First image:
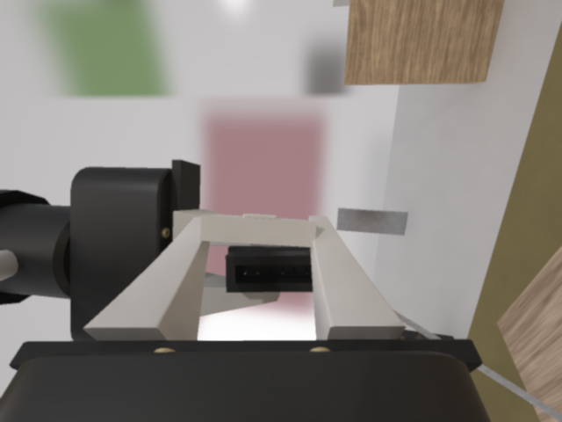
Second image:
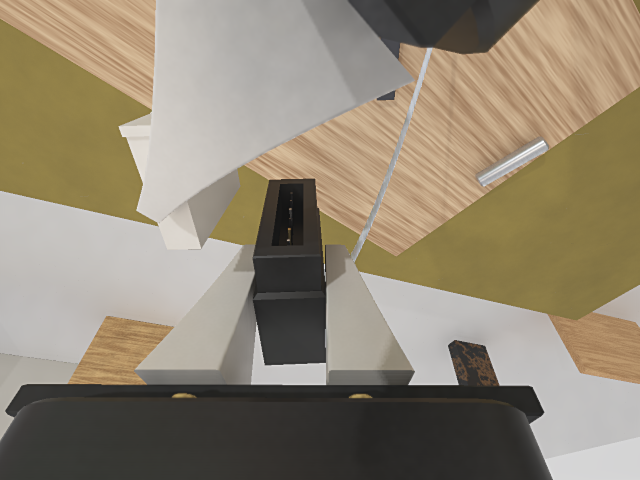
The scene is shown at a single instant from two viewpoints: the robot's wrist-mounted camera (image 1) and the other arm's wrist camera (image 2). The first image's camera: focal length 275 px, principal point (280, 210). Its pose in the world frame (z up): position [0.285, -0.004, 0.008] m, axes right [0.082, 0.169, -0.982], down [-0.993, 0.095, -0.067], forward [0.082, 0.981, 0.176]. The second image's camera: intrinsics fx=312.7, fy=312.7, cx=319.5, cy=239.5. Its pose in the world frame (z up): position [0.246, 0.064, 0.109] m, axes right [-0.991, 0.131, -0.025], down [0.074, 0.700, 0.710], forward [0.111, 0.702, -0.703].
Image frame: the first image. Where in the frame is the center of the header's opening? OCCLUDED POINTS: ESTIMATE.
(276, 274)
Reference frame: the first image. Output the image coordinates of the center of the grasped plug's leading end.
(261, 226)
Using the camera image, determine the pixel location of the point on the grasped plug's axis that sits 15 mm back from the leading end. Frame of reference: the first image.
(260, 228)
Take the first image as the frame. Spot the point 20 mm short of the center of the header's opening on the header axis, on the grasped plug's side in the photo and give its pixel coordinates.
(275, 287)
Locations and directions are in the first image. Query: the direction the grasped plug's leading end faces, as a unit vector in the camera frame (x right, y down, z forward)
[-0.05, 0.00, 1.00]
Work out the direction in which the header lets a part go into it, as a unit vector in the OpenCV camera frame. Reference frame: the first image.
[0.01, -0.04, 1.00]
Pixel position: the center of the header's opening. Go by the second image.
(289, 209)
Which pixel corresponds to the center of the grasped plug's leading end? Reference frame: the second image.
(210, 213)
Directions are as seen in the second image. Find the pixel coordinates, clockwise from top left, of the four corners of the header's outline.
(280, 183), (303, 183), (303, 245), (271, 246)
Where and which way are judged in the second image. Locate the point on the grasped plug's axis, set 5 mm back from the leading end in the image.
(206, 197)
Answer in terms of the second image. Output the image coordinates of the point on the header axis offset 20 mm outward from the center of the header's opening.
(285, 148)
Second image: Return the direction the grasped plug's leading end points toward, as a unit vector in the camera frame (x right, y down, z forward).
[0.04, 0.84, 0.54]
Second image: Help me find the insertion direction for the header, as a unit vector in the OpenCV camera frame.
[0.00, 0.82, 0.58]
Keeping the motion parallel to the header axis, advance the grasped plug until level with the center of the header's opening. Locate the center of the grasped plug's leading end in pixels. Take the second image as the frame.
(212, 222)
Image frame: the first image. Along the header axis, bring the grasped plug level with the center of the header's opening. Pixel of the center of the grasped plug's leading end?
(261, 225)
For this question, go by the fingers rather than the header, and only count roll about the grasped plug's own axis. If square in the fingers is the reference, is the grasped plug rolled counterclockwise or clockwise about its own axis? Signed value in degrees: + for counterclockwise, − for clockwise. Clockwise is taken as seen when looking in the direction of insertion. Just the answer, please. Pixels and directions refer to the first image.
-4
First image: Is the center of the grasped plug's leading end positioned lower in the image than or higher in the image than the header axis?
Higher
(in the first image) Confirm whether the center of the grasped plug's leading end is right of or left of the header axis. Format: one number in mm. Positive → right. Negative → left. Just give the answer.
-6.9
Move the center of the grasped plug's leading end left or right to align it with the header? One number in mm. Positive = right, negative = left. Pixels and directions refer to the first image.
6.9
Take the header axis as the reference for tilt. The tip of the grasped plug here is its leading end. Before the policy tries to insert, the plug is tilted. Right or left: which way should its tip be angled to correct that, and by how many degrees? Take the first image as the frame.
Right, 3 degrees
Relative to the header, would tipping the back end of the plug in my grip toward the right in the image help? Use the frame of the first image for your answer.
No
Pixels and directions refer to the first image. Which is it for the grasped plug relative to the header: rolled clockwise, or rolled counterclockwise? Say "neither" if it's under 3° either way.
Clockwise
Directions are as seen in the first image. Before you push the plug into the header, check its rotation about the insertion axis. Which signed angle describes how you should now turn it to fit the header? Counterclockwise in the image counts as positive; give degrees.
+4°
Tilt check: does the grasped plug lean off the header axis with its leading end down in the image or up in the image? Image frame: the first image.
Down
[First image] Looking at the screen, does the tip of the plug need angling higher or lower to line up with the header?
Higher
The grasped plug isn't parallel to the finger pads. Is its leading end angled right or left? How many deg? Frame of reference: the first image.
3° left
